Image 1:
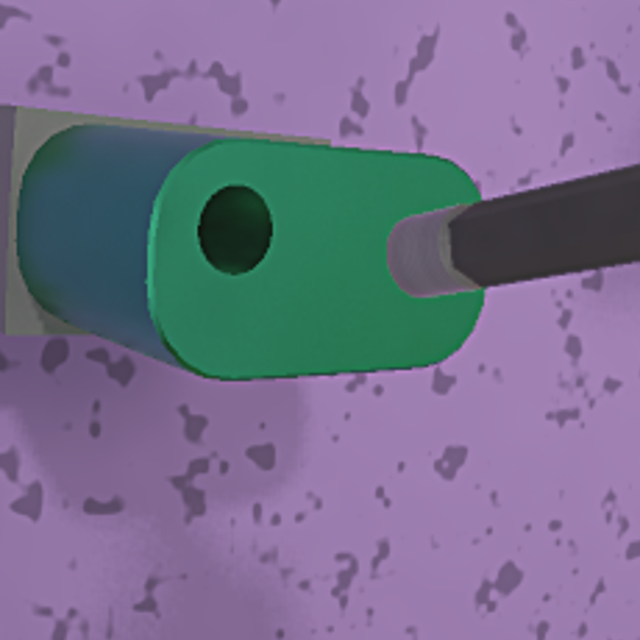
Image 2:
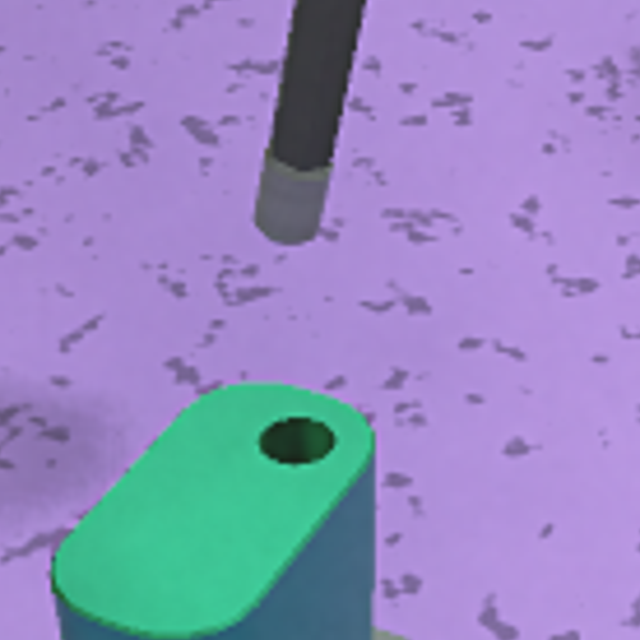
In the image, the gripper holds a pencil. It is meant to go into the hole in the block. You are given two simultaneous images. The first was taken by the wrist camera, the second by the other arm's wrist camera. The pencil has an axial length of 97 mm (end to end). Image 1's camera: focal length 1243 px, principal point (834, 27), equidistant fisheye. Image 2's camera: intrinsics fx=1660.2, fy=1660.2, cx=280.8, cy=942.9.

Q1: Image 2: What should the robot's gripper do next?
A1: Swing the pencil's tail end 12° left and 5° farther from the camera, pivoting on its leading end. Shift the pencil 1.4 mm farther from the camera. Then push it straight in.
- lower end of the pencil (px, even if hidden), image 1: (412, 258)
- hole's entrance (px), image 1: (235, 229)
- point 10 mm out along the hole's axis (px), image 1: (284, 239)
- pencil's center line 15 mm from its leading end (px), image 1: (518, 237)
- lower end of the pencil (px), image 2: (284, 230)
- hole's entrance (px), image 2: (296, 440)
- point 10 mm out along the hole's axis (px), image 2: (294, 373)
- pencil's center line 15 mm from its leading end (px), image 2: (309, 106)
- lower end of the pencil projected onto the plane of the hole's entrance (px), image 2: (292, 447)
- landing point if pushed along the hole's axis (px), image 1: (246, 228)
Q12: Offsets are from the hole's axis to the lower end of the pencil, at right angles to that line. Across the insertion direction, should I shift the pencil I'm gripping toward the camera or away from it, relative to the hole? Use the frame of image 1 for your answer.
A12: I should shift it toward the camera.
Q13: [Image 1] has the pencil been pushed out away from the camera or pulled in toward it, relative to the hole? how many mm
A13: pushed out away from the camera, 1.4 mm
